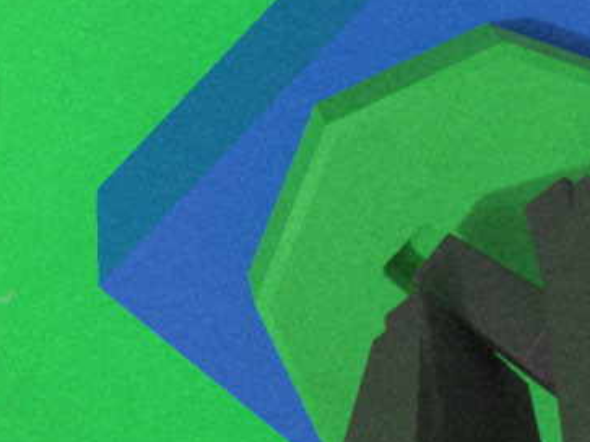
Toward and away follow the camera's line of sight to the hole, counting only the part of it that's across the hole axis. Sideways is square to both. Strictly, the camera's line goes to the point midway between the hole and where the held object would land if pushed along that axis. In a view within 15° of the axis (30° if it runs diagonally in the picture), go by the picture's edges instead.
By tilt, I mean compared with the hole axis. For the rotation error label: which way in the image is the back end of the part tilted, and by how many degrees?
Right, 13°

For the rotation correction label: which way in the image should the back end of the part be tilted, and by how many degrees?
Left, 13°

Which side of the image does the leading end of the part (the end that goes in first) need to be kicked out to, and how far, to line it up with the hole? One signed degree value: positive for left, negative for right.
-13°

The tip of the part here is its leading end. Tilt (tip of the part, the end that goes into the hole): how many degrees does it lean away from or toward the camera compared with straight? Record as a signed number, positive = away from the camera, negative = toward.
5°

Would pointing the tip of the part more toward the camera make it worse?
No

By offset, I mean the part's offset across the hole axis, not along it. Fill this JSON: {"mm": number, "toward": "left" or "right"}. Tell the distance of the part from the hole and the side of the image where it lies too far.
{"mm": 2.0, "toward": "right"}

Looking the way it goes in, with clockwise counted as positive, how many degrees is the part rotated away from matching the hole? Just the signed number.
+2

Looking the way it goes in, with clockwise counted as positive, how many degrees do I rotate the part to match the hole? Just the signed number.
-2

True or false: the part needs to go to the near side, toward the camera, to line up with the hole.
False

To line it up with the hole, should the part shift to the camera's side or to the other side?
the other side
